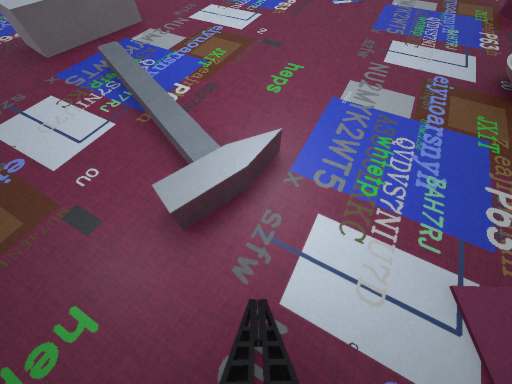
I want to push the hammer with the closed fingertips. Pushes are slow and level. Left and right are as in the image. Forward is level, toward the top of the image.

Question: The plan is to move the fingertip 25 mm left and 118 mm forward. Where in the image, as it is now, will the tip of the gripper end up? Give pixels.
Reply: (226, 139)

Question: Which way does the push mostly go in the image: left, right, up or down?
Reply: up

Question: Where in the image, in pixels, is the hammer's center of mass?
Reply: (206, 163)

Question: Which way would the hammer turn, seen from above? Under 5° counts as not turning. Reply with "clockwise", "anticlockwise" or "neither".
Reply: anticlockwise
